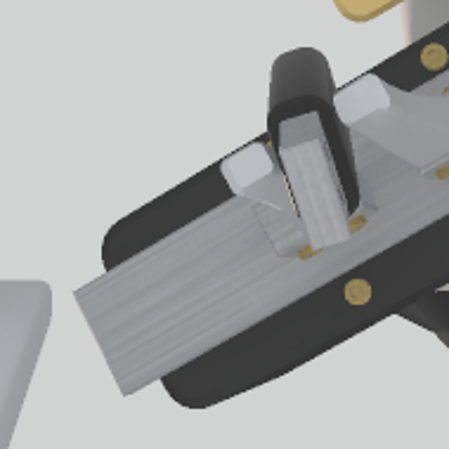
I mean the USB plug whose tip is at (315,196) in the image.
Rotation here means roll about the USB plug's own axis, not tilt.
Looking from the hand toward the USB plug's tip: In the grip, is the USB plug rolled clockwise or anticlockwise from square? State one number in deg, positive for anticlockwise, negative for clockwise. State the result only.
14
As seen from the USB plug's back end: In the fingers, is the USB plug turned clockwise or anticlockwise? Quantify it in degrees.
Anticlockwise, 14°
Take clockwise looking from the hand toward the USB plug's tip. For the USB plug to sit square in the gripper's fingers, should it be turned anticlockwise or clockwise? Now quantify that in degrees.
Clockwise, 14°
